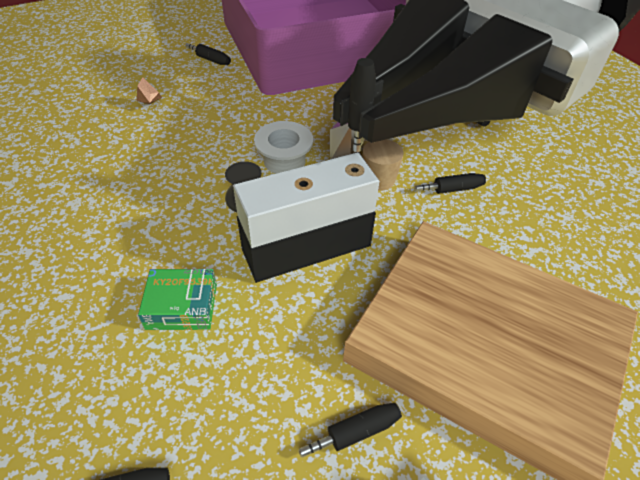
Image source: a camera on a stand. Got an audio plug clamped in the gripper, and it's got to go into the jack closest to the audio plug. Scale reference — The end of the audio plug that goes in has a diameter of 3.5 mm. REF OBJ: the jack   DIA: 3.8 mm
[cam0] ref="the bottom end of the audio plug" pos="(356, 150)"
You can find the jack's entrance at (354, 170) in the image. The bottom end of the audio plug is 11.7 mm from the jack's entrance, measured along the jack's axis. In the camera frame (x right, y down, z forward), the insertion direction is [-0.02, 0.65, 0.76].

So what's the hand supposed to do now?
It's lined up and straight, so push it straight in.
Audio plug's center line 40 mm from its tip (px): (364, 69)
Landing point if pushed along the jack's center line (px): (354, 170)
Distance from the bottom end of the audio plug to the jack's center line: 0.0 mm
